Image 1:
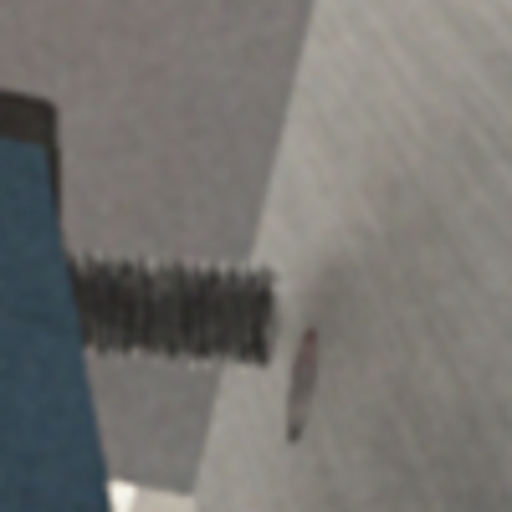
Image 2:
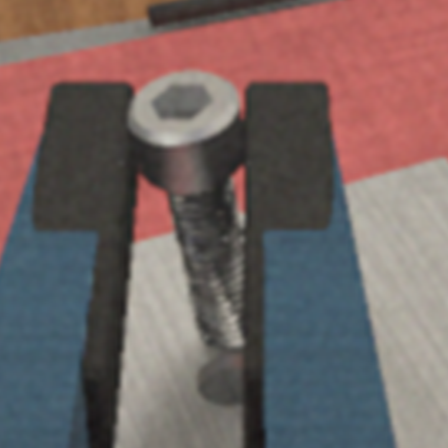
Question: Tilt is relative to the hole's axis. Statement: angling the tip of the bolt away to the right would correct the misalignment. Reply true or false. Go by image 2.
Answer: false
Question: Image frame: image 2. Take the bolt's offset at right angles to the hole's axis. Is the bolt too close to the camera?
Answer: No.
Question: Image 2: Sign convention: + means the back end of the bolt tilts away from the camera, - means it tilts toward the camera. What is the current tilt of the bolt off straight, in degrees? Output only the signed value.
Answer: -2
